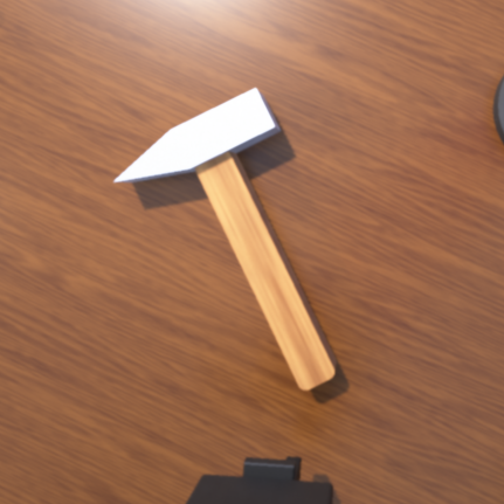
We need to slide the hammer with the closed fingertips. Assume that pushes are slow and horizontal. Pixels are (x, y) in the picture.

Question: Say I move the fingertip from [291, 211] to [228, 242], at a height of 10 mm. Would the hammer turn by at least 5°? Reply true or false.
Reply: true
